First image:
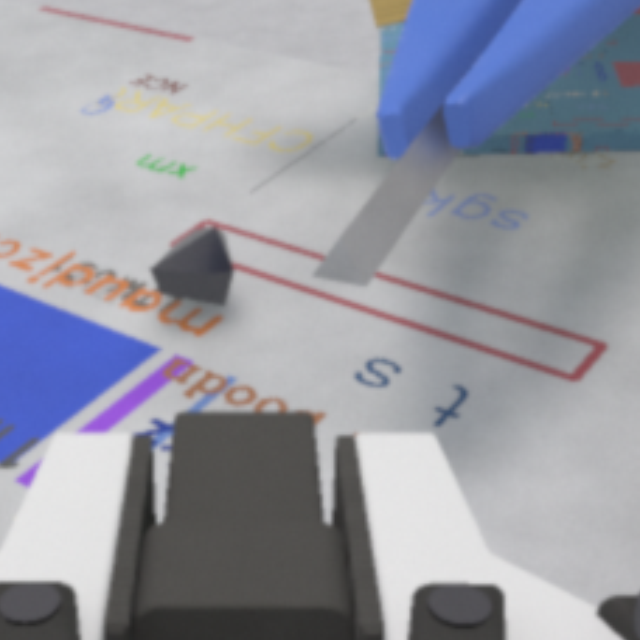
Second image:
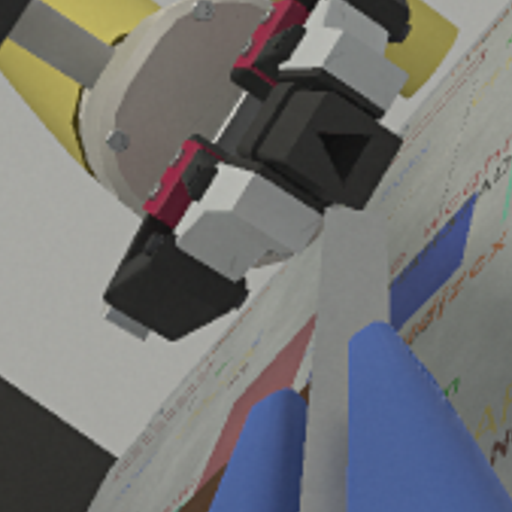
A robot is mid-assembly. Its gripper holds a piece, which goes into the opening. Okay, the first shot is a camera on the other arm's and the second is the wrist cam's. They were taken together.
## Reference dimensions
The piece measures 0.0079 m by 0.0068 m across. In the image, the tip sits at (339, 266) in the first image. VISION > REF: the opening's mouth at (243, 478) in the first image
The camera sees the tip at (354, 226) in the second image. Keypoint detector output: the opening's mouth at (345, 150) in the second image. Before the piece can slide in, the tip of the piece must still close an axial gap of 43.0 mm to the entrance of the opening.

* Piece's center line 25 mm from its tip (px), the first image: (394, 191)
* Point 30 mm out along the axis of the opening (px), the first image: (244, 349)
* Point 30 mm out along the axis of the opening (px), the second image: (404, 161)
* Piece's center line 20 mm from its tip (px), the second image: (352, 293)
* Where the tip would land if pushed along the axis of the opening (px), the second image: (277, 198)
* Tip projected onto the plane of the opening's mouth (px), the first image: (367, 431)

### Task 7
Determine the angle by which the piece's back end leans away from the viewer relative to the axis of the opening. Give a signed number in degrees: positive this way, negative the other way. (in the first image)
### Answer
-4

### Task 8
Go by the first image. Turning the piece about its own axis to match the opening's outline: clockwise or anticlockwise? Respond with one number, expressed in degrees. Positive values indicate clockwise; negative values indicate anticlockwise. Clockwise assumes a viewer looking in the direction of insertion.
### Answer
0

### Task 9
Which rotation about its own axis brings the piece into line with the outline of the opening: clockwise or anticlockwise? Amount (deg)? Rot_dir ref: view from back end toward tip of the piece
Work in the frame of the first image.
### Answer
0°

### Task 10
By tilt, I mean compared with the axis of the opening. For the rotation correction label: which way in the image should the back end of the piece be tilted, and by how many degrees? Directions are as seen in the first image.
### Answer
Left, 23°

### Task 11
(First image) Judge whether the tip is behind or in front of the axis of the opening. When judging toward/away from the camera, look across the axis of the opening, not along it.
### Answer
In front

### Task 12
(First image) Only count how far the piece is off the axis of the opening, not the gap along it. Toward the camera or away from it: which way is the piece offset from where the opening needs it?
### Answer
Toward
